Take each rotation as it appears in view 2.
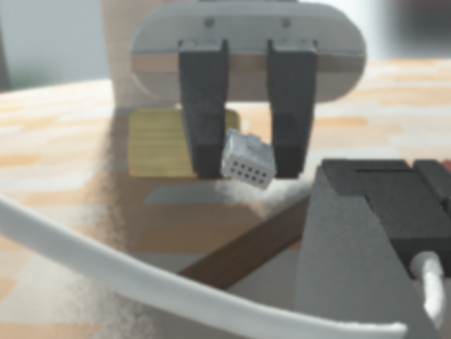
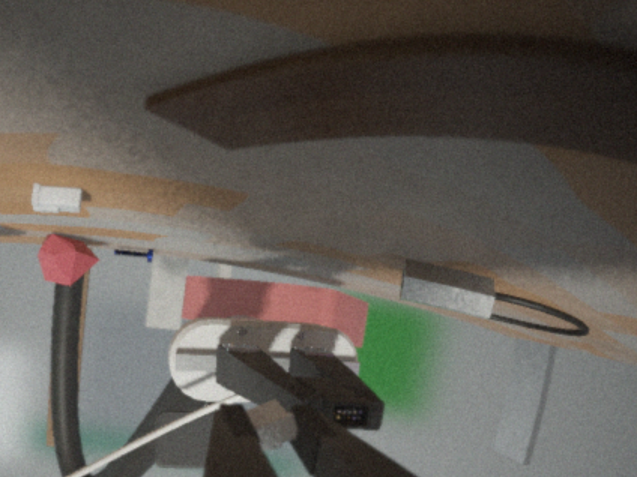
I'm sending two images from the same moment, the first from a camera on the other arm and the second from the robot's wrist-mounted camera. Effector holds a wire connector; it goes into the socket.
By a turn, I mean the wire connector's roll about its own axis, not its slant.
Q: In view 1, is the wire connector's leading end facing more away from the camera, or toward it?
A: toward
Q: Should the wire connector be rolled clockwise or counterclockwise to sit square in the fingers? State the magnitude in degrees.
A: 23° clockwise
